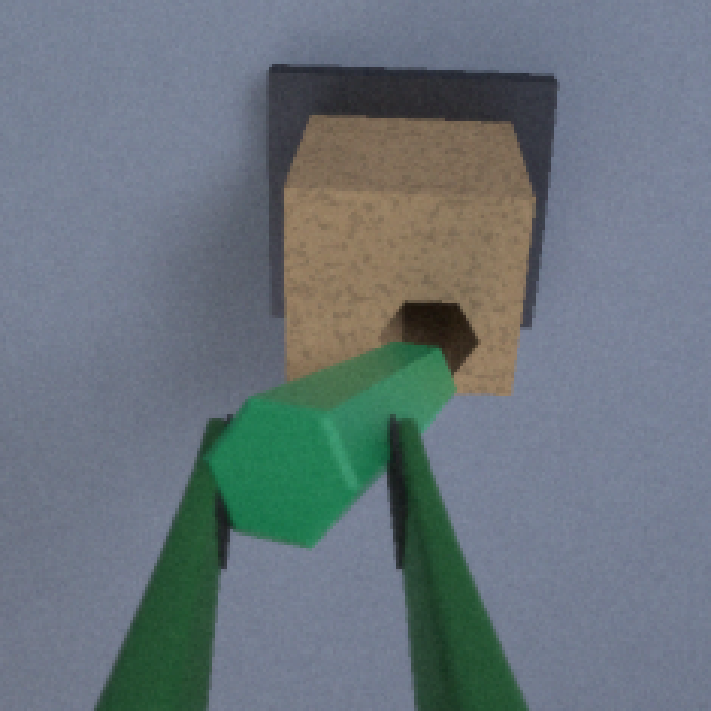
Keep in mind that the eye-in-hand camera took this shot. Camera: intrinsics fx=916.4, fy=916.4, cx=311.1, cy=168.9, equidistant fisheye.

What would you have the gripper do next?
Swing the held peg's rear end 9 degrees to the right and 27 degrees further from the camera, pivoting on its leading end. Move the held peg 4.2 mm to the right and 5.1 mm nearer to the camera. Then guide it straight in.

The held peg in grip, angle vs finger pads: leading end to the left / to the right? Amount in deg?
Right, 16 degrees

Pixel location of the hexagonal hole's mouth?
(429, 340)

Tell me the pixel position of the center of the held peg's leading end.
(412, 383)

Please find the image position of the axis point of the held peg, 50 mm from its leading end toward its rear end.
(370, 412)

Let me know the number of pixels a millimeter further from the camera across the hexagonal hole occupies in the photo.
3.2

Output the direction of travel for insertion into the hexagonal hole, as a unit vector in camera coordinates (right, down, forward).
[0.11, -0.36, 0.93]

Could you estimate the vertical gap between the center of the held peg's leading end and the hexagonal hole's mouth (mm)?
12.8 mm

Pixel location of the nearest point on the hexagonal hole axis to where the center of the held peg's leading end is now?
(429, 366)

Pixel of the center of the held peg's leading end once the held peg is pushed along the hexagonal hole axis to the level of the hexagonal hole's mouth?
(413, 356)

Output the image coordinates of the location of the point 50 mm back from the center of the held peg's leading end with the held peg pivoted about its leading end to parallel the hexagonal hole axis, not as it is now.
(408, 514)

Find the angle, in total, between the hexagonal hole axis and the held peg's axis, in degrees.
29 degrees
